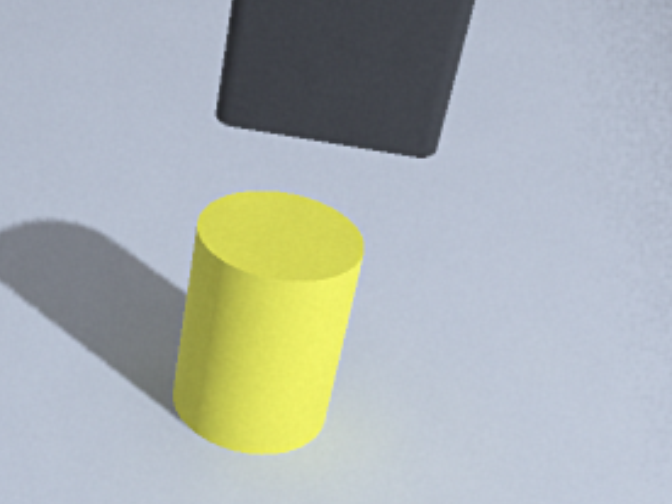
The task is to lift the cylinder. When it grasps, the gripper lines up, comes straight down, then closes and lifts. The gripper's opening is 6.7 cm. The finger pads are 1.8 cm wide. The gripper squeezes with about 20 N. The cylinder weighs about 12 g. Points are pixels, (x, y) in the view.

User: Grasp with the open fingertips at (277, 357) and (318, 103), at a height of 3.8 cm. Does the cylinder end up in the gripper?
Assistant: No
